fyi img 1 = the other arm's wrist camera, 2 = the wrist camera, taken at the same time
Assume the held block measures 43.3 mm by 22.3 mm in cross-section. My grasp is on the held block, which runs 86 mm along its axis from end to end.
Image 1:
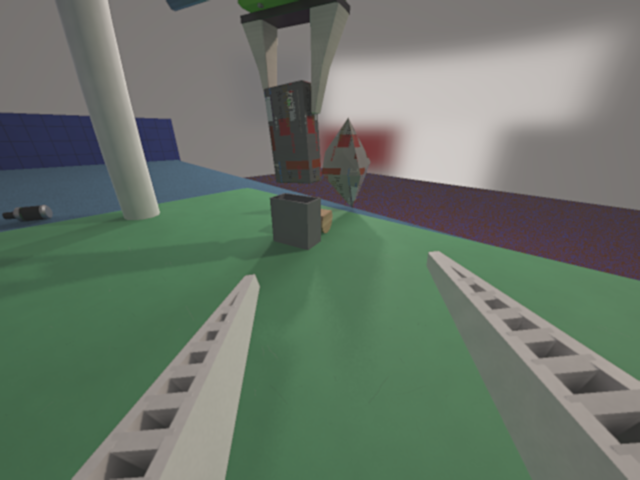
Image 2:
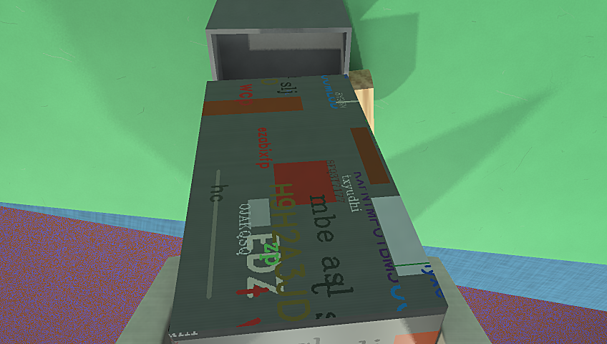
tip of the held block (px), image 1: (298, 181)
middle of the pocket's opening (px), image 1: (295, 197)
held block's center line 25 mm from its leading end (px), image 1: (296, 156)
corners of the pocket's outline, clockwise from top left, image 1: (271, 197), (285, 193), (318, 198), (306, 203)
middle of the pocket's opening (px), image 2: (280, 66)
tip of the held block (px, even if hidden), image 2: (279, 108)
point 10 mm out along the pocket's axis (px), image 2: (280, 80)
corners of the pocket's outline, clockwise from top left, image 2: (210, 34), (346, 32), (342, 96), (219, 98)
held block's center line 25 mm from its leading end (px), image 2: (284, 152)
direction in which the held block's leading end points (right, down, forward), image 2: [-0.11, -0.61, 0.78]
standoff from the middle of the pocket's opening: 0.0161 m
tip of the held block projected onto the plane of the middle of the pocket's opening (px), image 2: (279, 85)
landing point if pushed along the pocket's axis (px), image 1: (299, 196)
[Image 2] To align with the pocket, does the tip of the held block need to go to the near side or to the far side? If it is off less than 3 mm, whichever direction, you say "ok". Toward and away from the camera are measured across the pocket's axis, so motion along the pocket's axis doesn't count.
near side
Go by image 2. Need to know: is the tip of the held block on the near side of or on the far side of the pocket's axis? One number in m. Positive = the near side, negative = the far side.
-0.0069
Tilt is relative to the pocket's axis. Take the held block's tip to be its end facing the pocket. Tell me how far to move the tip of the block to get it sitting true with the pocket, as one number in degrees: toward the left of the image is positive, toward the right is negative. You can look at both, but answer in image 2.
-4°
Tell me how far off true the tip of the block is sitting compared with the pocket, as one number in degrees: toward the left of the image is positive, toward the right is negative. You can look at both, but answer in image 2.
4°
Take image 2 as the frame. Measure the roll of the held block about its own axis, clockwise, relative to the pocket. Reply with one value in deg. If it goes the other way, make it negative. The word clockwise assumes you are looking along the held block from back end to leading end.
0
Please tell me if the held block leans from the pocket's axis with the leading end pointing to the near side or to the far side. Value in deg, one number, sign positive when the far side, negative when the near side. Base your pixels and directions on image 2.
1
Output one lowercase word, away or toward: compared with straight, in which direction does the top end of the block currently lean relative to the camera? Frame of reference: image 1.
away
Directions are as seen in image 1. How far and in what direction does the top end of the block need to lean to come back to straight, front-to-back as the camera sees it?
2° toward the camera
